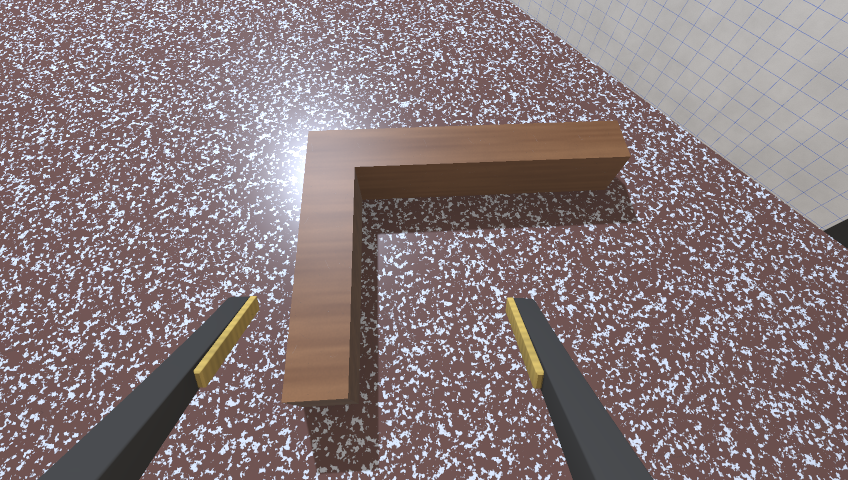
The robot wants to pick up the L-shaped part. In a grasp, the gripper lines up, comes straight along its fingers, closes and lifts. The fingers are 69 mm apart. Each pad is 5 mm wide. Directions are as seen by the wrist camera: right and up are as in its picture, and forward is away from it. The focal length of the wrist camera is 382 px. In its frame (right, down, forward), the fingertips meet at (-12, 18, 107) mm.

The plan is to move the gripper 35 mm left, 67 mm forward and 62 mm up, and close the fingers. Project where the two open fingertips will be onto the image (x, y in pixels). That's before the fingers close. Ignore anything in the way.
(246, 141) and (398, 143)

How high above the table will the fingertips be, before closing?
44 mm

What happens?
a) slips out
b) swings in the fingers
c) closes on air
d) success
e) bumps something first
c

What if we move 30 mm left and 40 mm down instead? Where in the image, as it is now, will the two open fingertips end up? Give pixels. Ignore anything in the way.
(150, 445) and (398, 446)

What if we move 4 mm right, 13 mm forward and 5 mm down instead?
(291, 310) and (510, 312)

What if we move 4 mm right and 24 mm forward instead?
(300, 290) and (502, 292)

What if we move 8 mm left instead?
(231, 302) and (479, 303)

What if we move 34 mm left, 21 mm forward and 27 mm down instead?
(182, 374) and (390, 375)

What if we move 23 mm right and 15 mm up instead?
(342, 248) and (588, 250)

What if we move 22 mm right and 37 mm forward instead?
(360, 286) and (543, 287)
